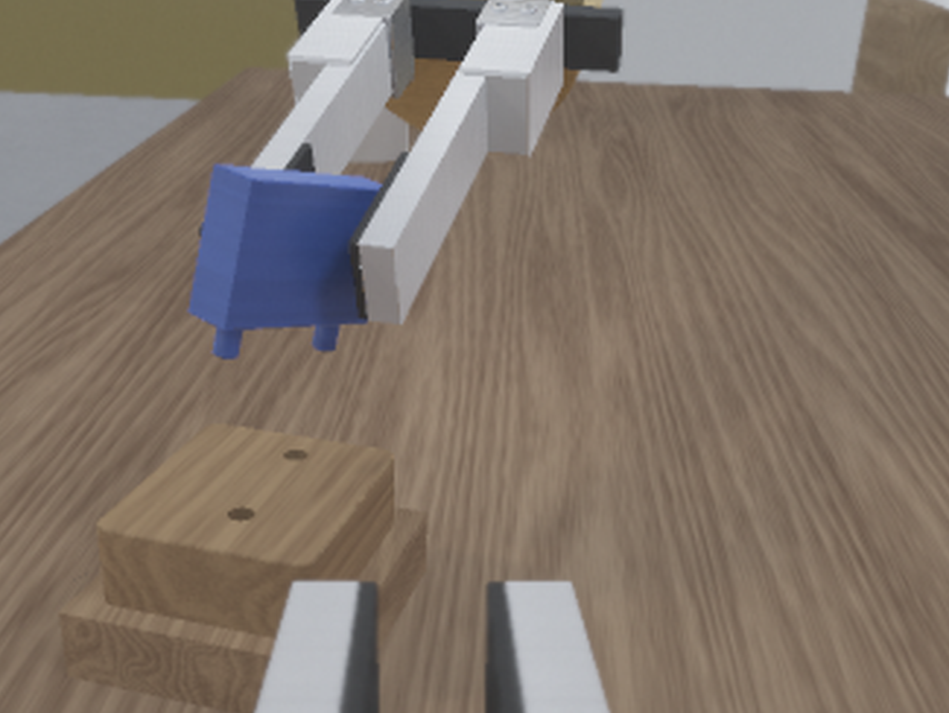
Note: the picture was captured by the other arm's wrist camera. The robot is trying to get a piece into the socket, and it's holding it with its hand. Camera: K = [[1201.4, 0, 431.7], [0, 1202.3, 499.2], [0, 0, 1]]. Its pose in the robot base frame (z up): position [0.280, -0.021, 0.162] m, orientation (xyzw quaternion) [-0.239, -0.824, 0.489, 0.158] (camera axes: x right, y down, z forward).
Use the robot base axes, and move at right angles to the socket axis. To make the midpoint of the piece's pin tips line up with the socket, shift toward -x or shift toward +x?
+x

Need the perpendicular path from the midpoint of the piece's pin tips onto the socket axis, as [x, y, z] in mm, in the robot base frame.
[8.1, 10.9, 0.0]

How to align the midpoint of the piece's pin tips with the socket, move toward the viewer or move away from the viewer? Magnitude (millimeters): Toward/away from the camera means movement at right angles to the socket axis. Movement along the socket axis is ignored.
13.3 mm toward

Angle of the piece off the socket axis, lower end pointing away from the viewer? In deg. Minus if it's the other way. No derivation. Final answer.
-4.4

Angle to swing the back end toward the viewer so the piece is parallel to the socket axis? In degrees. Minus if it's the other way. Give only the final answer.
4.4

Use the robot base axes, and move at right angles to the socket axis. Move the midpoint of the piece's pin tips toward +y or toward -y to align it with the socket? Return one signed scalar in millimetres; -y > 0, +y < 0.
-10.9

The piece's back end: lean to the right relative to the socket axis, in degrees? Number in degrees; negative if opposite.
13.0

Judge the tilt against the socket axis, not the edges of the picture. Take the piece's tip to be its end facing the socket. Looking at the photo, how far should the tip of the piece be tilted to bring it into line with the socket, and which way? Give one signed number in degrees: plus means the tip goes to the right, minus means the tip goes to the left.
13.0°

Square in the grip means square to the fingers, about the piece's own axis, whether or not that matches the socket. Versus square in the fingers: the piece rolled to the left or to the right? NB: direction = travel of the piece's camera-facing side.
left

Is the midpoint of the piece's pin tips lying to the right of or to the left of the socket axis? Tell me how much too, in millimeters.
2.6 mm right

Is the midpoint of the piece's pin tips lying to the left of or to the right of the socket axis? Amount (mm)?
2.6 mm right

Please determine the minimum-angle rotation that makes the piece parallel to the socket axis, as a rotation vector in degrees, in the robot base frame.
[2, 14, 0]

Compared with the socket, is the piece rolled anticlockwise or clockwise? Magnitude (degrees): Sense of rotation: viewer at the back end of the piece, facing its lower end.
23.7° clockwise
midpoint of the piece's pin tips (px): [276, 352]
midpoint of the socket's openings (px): [269, 483]
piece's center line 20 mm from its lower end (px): [293, 266]
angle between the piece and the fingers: 62.9°
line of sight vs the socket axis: 62.6°

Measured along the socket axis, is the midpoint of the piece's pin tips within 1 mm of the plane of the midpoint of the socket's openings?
no
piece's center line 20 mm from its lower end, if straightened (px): [272, 266]
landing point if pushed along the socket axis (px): [280, 456]
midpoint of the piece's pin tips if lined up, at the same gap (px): [265, 375]
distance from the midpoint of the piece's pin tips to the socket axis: 13.5 mm
